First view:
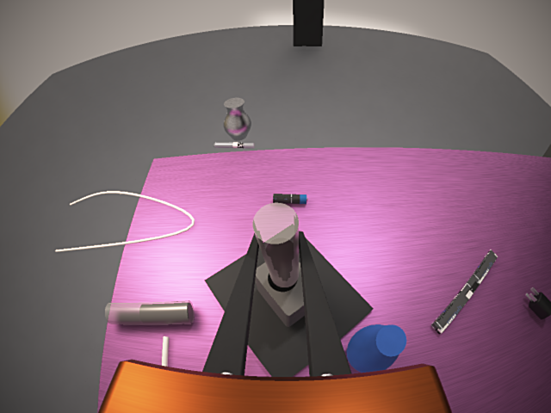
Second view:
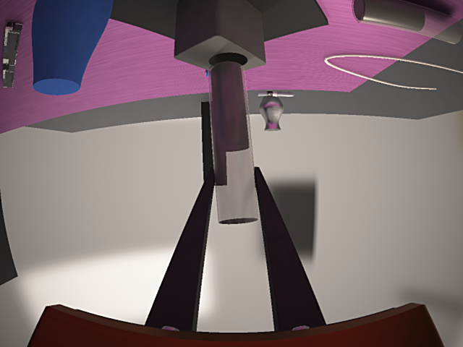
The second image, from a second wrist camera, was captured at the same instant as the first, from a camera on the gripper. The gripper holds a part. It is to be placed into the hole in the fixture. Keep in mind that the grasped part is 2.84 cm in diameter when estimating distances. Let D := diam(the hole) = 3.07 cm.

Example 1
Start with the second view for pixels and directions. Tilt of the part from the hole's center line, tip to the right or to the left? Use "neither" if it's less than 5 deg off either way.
neither

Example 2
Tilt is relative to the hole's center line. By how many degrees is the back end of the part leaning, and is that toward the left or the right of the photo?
2.5°, toward the right.

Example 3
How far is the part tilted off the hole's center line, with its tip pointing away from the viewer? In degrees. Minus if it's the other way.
+7.5

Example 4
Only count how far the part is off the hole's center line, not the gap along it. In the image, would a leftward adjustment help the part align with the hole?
No

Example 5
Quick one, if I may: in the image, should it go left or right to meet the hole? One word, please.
right

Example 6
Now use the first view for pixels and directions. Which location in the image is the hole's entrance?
(282, 278)

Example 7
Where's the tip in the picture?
(284, 274)

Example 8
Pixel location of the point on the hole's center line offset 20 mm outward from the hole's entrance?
(282, 270)

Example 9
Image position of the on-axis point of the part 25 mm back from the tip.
(283, 266)

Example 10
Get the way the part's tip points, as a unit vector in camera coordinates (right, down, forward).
[0.08, 0.50, 0.86]

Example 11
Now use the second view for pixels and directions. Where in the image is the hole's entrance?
(228, 61)

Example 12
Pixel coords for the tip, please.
(225, 69)

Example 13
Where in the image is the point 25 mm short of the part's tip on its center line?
(228, 97)

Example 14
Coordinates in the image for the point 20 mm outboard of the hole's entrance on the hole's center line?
(229, 84)

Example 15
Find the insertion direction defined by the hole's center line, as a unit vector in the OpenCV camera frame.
[-0.04, -1.00, -0.06]

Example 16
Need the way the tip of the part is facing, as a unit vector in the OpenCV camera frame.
[-0.08, -0.99, 0.07]

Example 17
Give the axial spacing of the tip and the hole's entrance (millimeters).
7

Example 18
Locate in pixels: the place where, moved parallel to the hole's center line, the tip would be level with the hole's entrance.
(225, 61)

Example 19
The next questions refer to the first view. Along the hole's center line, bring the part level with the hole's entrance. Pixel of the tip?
(284, 276)
